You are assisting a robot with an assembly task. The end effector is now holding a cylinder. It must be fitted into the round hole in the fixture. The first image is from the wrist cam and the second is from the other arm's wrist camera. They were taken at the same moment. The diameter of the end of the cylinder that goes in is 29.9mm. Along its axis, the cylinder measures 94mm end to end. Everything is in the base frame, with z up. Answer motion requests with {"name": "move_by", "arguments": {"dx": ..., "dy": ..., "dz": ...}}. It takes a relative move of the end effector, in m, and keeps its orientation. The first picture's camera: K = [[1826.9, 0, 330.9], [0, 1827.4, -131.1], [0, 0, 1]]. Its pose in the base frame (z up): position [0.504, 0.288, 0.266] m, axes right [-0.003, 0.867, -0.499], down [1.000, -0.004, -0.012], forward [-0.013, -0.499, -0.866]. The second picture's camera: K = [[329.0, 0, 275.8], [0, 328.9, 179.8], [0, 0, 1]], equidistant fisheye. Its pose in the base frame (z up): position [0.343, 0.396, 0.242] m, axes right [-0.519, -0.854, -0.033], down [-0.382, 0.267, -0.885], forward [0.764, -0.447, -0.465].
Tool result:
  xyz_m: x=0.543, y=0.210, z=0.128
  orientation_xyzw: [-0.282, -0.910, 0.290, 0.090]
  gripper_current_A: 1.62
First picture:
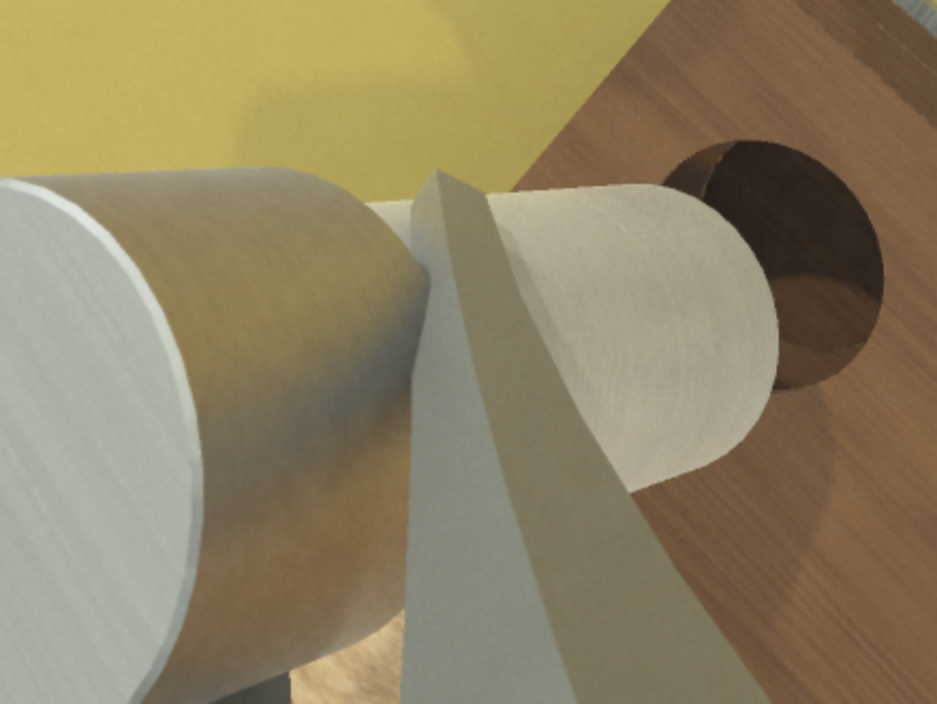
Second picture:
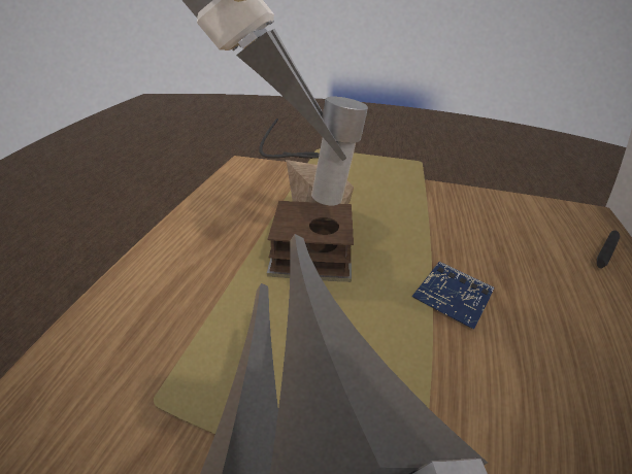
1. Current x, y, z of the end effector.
x=0.543, y=0.210, z=0.128
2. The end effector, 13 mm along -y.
{"name": "move_by", "arguments": {"dx": 0.000, "dy": -0.013, "dz": 0.000}}
